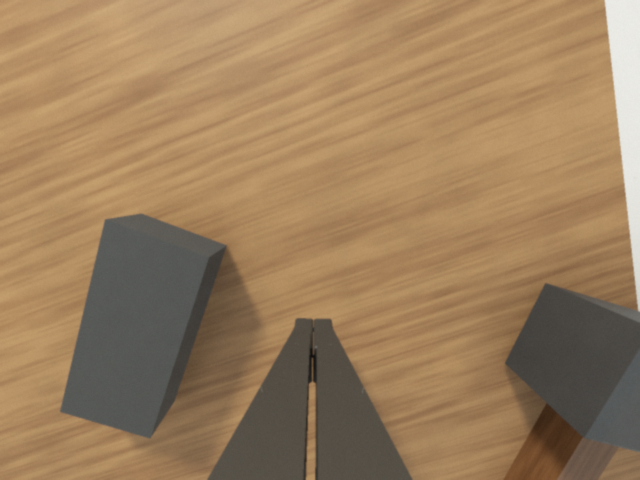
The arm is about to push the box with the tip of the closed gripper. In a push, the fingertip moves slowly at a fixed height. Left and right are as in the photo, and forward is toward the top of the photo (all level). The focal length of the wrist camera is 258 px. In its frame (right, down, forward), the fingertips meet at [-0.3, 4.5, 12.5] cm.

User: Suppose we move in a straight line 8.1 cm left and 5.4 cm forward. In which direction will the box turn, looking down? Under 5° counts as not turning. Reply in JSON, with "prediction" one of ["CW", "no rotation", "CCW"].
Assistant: {"prediction": "CCW"}
